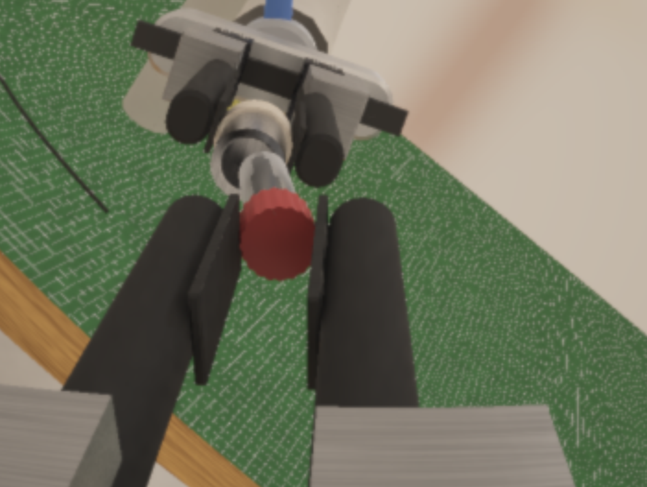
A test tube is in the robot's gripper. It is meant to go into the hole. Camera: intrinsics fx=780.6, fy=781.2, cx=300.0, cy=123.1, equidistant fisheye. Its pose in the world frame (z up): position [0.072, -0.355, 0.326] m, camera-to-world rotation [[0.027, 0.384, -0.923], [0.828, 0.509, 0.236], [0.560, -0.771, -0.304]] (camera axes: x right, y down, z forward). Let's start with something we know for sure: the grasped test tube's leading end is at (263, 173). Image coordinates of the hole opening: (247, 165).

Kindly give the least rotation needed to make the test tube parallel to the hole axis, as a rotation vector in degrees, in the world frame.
[1, 3, -5]
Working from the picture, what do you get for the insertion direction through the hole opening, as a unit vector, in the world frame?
[-0.98, 0.13, -0.15]
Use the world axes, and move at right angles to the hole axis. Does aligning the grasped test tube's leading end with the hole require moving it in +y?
no
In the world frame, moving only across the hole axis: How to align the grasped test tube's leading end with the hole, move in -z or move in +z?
-z
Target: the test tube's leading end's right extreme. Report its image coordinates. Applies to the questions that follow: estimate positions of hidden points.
(285, 173)
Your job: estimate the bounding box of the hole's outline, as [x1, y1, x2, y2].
[220, 138, 275, 191]
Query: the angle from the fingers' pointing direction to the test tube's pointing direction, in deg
10.4°
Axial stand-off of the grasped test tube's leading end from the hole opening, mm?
Can't tell exactly when looking along the axis: roughly 0 to 10 mm. A look from the side would help.
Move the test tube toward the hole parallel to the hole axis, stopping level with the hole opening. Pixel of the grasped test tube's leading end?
(264, 166)
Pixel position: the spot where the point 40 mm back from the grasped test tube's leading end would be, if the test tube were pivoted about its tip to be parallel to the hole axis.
(254, 227)
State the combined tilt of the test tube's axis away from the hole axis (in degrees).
6.2°
